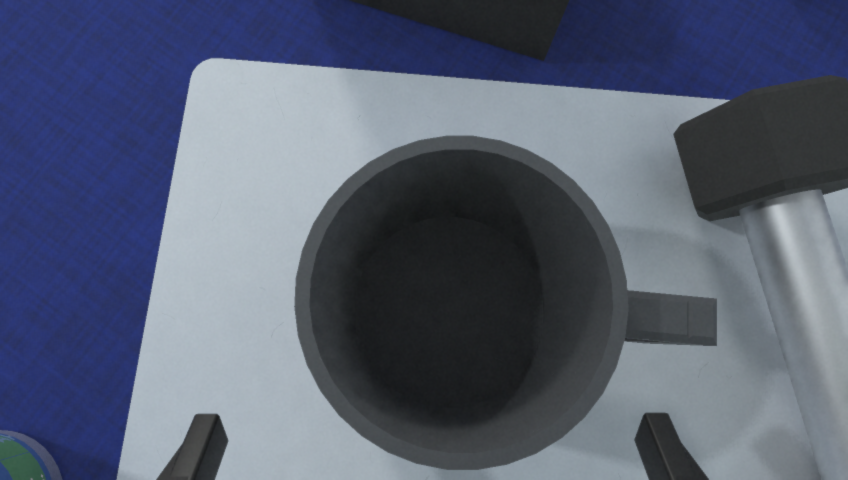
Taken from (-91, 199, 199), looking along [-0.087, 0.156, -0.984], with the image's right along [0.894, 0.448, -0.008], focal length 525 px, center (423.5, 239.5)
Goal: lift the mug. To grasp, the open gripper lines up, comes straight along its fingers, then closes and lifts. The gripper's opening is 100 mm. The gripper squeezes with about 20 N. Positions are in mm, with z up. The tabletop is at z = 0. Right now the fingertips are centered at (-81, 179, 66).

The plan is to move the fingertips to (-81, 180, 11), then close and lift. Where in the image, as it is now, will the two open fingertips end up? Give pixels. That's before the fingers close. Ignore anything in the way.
(287, 398) and (577, 397)

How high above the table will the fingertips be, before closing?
11 mm

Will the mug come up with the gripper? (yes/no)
no

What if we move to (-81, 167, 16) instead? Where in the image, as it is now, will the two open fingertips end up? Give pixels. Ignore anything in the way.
(262, 436) and (564, 436)

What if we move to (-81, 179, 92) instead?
(172, 450) and (692, 449)
